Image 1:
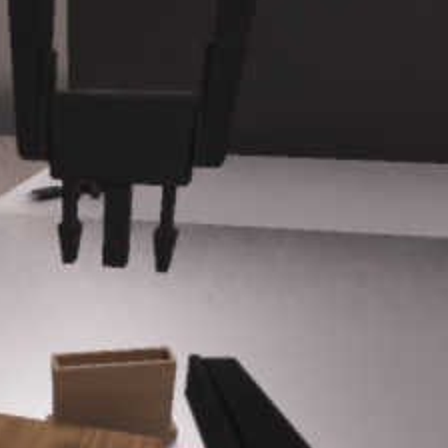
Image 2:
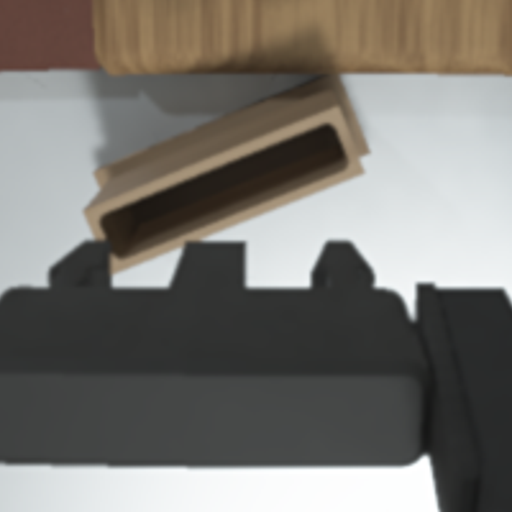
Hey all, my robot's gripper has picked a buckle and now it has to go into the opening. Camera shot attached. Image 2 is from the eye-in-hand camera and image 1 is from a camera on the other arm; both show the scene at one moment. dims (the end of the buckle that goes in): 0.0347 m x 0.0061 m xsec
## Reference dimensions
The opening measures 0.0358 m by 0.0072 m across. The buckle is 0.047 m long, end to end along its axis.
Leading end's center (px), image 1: (115, 264)
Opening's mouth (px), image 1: (113, 357)
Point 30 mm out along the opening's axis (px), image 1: (116, 268)
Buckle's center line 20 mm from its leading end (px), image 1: (118, 196)
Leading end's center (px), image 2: (216, 265)
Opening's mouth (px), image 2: (222, 192)
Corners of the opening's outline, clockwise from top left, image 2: (95, 216), (332, 119), (352, 167), (116, 262)
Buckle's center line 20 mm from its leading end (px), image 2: (204, 317)
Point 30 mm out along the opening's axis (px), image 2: (208, 241)
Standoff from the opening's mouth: 29.9 mm
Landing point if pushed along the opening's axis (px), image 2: (229, 212)
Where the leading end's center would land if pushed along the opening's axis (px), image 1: (112, 352)
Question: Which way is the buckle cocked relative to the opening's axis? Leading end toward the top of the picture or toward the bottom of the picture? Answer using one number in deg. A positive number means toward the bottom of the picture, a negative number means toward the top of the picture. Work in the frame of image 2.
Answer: -0.1
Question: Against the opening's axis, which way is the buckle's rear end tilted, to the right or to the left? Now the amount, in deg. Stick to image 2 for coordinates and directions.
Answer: 0.3° left
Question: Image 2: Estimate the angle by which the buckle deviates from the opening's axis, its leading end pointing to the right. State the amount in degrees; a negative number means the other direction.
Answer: 0.3
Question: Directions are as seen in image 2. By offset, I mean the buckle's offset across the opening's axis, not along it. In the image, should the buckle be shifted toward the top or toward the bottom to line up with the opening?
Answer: Toward the top
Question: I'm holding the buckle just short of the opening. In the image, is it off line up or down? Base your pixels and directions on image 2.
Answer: down
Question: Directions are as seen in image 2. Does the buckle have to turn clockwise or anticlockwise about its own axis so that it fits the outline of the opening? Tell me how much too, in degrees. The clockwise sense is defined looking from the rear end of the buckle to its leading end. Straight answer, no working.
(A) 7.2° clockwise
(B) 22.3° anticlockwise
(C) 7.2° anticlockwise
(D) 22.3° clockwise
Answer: B
